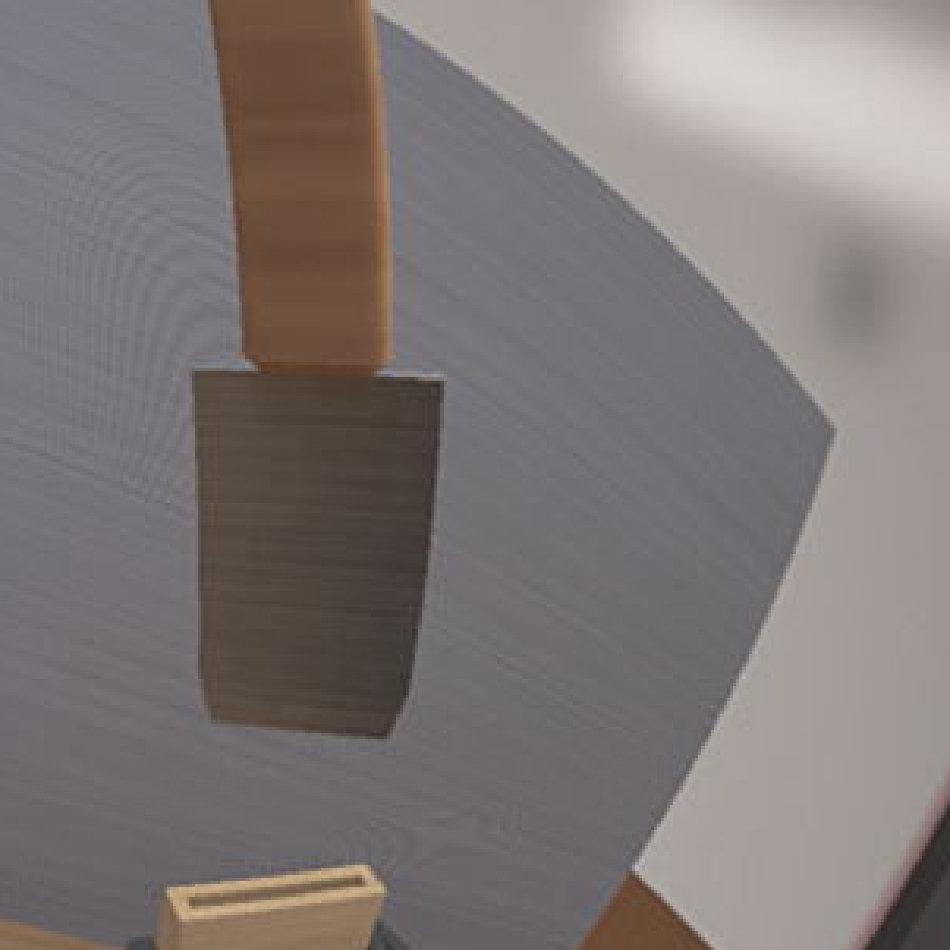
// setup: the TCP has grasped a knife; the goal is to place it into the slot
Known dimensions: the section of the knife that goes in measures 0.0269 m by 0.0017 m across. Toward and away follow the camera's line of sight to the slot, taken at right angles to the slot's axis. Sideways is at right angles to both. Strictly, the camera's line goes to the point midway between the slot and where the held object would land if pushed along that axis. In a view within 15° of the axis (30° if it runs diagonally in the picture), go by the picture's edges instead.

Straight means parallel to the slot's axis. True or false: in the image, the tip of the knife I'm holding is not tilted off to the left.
True

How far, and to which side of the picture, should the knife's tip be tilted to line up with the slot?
3° to the left

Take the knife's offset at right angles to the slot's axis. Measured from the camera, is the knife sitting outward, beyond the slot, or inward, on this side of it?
Outward

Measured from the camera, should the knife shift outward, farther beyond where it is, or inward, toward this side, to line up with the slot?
Inward

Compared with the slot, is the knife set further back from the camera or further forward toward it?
Further back

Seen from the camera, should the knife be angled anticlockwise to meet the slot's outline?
Yes

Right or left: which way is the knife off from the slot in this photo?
It's off to the left.

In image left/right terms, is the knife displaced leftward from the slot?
Yes

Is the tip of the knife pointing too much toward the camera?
No

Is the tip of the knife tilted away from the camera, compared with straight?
Yes
